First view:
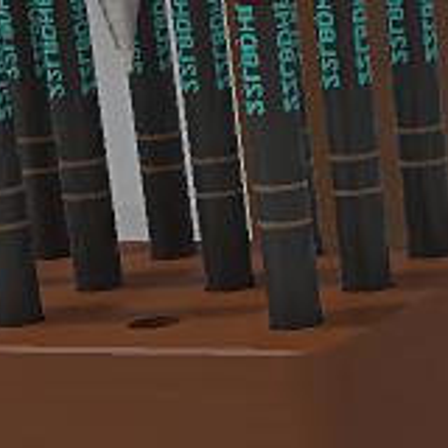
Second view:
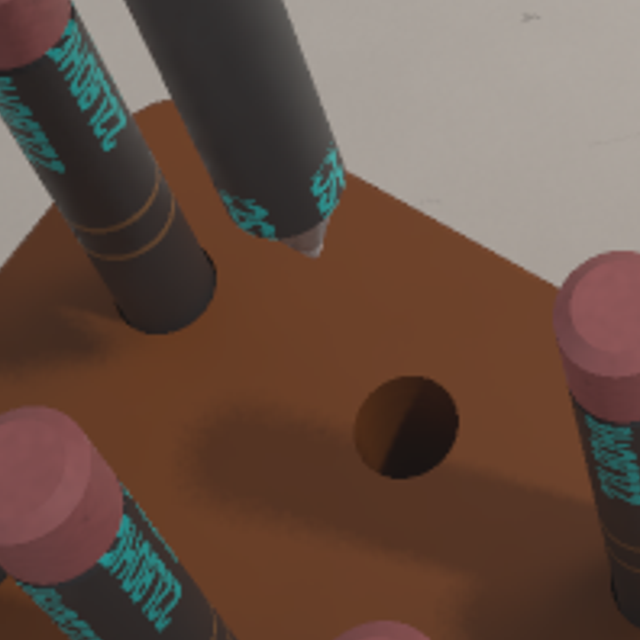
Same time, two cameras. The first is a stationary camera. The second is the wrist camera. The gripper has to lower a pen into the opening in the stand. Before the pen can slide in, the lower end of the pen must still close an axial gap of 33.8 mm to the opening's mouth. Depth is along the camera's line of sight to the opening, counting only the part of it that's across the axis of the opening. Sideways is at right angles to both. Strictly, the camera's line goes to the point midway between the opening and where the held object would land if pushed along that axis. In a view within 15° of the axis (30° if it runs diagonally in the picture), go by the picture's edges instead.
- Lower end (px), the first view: [128, 70]
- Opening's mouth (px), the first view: [154, 322]
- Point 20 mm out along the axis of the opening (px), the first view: [134, 176]
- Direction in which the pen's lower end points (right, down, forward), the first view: [0.09, 0.93, 0.34]
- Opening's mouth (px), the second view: [406, 426]
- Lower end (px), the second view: [314, 252]
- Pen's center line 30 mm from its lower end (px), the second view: [214, 21]
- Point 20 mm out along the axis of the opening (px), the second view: [364, 325]
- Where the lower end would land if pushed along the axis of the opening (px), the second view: [392, 435]
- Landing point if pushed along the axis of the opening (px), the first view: [161, 321]
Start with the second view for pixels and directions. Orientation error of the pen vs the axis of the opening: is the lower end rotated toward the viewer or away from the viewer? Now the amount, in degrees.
0°
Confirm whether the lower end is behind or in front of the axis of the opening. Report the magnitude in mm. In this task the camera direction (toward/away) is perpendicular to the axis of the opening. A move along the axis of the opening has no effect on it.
In front, 0.1 mm
